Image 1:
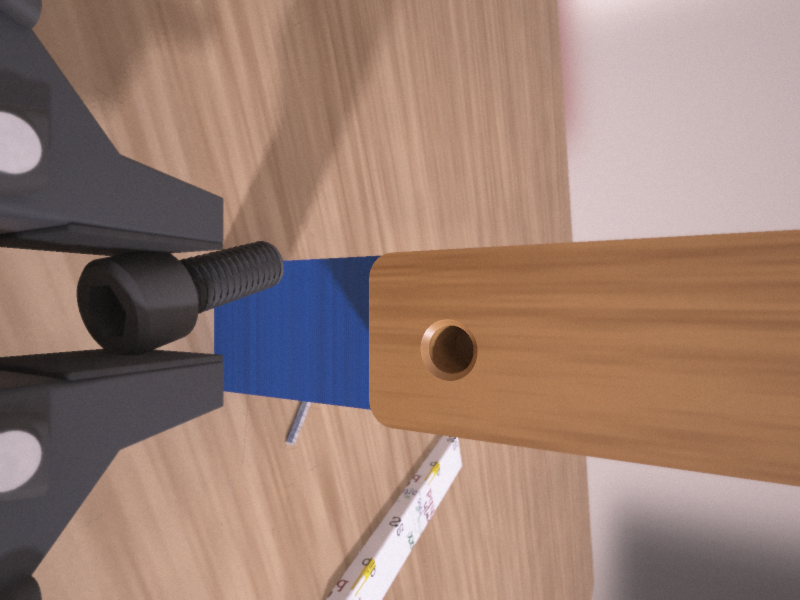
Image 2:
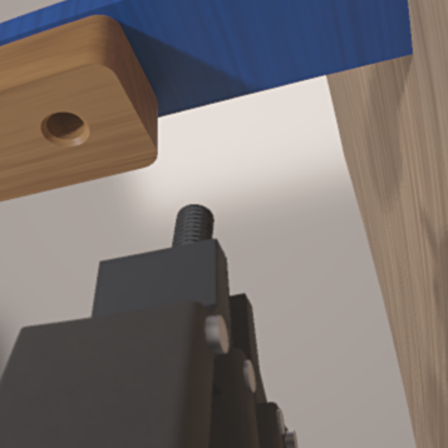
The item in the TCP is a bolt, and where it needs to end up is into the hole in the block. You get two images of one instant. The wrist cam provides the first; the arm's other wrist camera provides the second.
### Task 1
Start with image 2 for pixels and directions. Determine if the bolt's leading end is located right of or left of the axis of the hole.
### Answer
right

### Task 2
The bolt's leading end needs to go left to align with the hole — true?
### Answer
yes

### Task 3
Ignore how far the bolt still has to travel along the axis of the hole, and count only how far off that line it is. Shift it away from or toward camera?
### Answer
Toward

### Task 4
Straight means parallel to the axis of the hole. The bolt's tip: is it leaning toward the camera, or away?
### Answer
away
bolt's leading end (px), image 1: x=266, y=263
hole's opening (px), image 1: x=448, y=350
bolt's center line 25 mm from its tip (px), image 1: x=131, y=304
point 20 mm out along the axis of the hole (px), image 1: x=392, y=361
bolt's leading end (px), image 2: x=195, y=217
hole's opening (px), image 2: x=65, y=129
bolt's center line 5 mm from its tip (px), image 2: x=193, y=233
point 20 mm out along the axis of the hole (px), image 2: x=54, y=202
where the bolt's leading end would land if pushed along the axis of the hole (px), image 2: x=192, y=147
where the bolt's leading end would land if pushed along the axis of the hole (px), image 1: x=336, y=270
